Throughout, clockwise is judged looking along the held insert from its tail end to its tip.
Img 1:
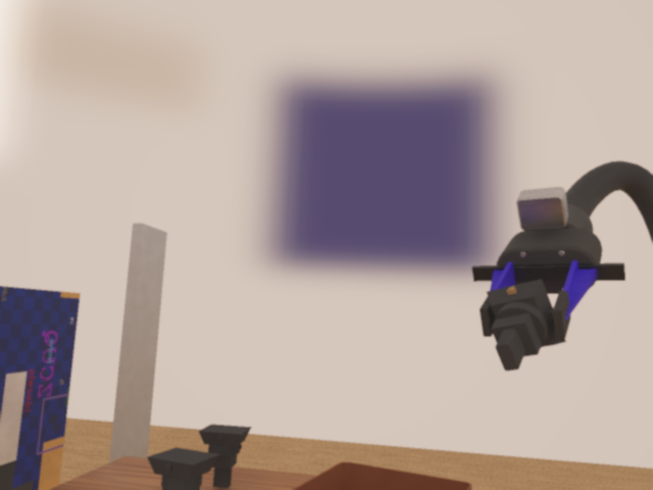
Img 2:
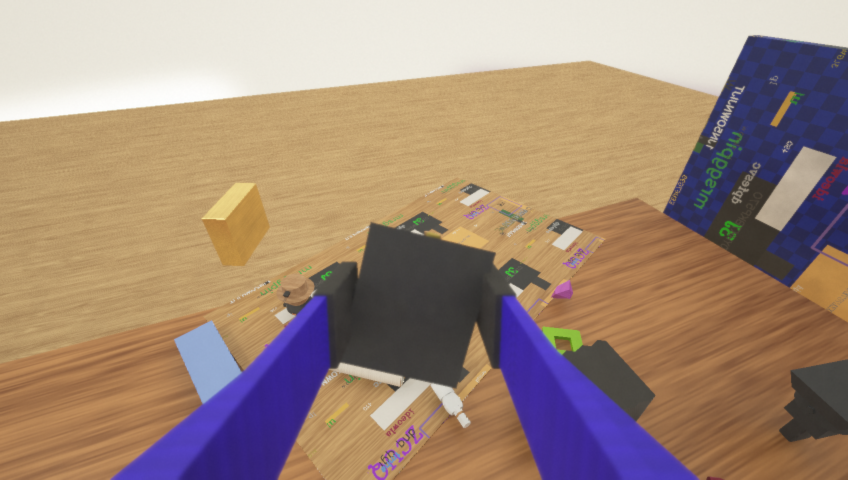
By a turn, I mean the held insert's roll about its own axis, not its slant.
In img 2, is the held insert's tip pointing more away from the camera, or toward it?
away
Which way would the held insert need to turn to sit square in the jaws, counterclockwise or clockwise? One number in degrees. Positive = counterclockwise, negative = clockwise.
14
